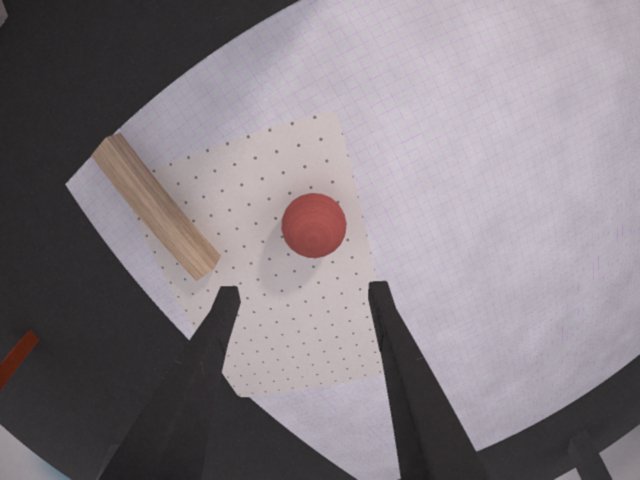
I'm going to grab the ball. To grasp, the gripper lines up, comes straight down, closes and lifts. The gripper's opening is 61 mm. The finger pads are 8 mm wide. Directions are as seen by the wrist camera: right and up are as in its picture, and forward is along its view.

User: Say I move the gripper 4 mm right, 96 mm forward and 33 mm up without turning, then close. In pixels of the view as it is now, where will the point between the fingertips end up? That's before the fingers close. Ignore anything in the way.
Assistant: [314, 229]

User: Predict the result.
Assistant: It's held firmly, and lifts cleanly.

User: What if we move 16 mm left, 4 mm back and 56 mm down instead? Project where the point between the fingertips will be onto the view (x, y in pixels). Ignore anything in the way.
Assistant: [272, 403]

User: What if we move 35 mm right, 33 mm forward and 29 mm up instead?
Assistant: [367, 233]
